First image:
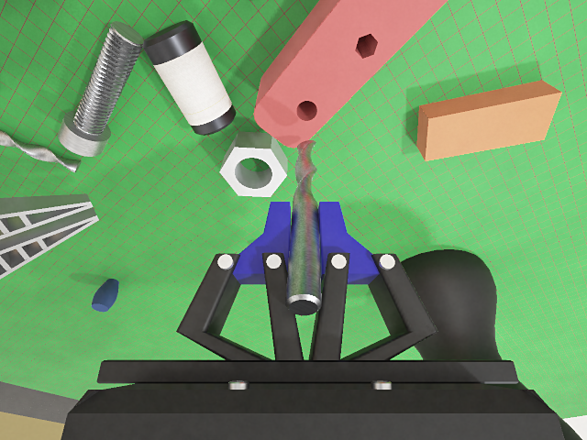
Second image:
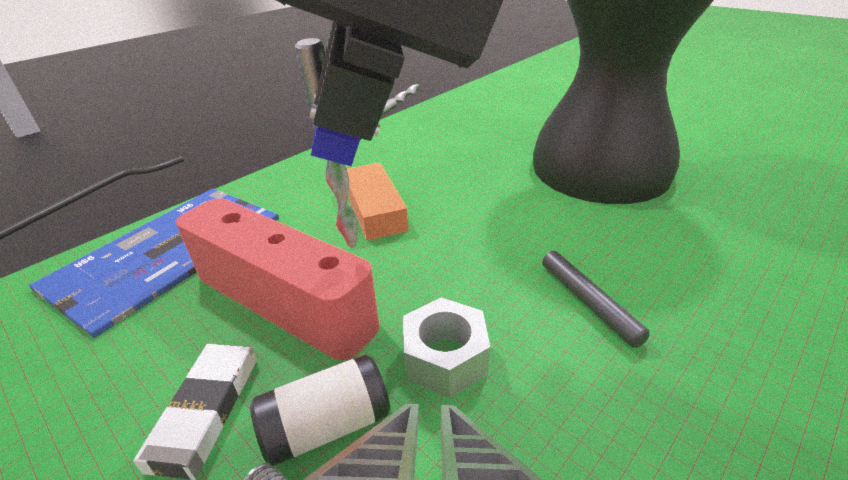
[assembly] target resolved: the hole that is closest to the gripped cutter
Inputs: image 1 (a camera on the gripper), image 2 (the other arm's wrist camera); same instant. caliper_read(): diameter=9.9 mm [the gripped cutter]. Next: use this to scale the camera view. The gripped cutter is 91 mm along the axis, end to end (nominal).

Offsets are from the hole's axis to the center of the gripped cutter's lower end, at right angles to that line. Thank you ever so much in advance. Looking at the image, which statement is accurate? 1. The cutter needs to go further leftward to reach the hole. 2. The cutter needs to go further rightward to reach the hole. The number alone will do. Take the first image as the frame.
2
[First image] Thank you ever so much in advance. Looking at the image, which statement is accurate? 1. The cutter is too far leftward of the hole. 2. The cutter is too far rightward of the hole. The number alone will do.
1
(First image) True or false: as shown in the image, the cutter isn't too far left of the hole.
False
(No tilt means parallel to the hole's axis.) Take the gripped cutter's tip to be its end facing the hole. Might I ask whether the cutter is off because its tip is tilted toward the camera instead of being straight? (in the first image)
No
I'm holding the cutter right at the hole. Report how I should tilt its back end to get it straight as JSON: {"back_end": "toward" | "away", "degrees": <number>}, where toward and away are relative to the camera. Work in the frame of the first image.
{"back_end": "away", "degrees": 2.0}
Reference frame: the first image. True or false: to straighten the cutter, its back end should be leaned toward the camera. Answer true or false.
false
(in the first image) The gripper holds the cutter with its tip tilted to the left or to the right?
The tip is tilted to the right.
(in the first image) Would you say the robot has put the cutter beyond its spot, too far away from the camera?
Yes
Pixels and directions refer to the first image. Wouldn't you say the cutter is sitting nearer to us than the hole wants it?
No
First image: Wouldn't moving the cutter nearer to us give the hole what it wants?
Yes
